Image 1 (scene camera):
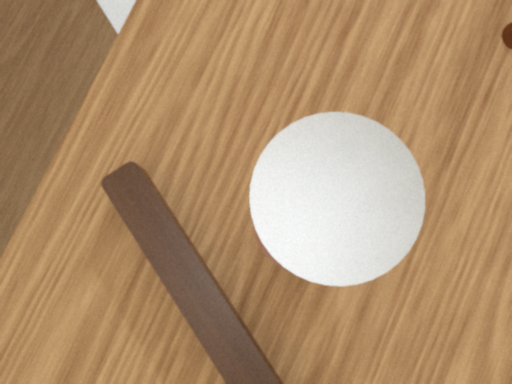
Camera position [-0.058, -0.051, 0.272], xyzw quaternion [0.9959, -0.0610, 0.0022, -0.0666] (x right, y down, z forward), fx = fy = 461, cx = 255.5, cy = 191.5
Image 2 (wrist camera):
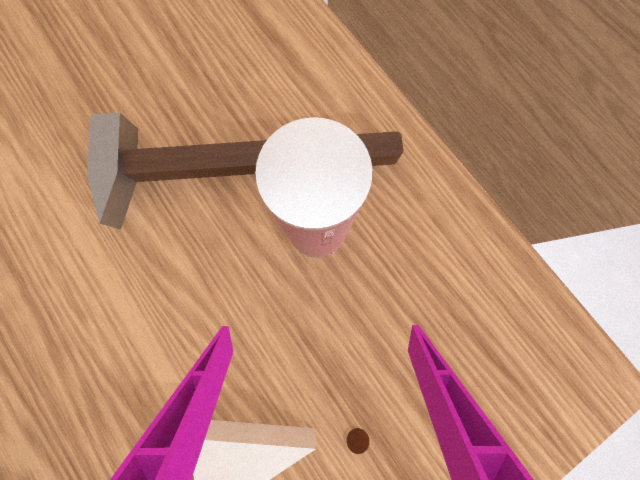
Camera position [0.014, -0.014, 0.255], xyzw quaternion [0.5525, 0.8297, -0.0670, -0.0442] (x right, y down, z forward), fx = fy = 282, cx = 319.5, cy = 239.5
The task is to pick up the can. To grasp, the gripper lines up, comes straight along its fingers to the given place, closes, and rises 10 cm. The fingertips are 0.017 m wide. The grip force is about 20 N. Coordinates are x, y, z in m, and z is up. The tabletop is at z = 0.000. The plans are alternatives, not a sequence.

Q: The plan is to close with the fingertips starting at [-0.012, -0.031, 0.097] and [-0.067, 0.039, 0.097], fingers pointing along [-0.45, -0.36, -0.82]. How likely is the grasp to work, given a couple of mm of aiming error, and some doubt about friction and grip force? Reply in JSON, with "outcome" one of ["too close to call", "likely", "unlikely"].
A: {"outcome": "unlikely"}

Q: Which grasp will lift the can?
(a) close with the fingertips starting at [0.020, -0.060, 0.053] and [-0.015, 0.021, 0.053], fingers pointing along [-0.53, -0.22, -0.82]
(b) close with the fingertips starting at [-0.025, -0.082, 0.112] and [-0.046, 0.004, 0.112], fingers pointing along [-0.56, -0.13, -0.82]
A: (b)

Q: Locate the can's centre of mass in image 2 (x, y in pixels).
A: [316, 210]

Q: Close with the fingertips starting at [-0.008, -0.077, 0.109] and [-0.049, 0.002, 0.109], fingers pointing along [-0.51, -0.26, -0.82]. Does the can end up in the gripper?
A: Yes.

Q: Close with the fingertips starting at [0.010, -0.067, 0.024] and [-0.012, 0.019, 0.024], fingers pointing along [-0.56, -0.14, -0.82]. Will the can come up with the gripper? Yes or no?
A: No

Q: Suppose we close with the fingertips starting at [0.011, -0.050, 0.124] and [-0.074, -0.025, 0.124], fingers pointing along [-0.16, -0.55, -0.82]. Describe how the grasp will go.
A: It's held firmly, and lifts cleanly.
